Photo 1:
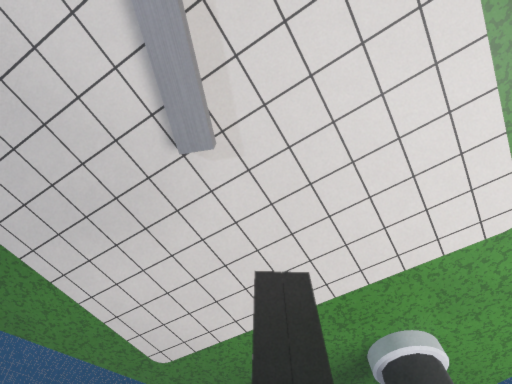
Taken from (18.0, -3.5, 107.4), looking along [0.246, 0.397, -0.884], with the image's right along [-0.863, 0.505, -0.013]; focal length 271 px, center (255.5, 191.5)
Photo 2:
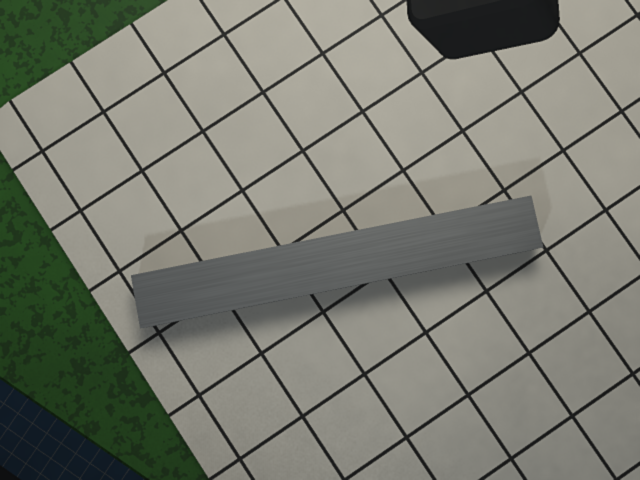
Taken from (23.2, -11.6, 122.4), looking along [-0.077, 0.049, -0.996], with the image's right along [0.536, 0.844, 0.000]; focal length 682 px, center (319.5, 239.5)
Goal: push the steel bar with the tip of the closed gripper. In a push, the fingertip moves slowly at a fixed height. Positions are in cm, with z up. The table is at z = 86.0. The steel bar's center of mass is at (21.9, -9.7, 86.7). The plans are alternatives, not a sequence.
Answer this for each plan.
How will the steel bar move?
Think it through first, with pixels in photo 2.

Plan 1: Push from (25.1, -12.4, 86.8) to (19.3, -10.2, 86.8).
Center of mass: (337, 262)
Path: (326, 343) to (302, 224)
Looking along the push, its line passes 1.4 cm left of the center of mass.
Pushing on the left turns it clockwise.
Answer: It slides, and turns clockwise by about 25° (seen from above).

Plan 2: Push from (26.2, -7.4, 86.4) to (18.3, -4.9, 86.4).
Center of mass: (337, 262)
Path: (417, 307) to (375, 157)
Looking along the push, its line passes 3.5 cm right of the center of mass.
Pushing on the right turns it counterclockwise.
Answer: It slides, and turns counterclockwise by about 40° (seen from above).

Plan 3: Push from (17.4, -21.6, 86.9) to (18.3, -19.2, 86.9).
Center of mass: (337, 262)
Path: (95, 311) to (144, 301)
The line of the push goes through the center of mass.
That leaves almost no lever to turn it.
Answer: It slides along with almost no turn.
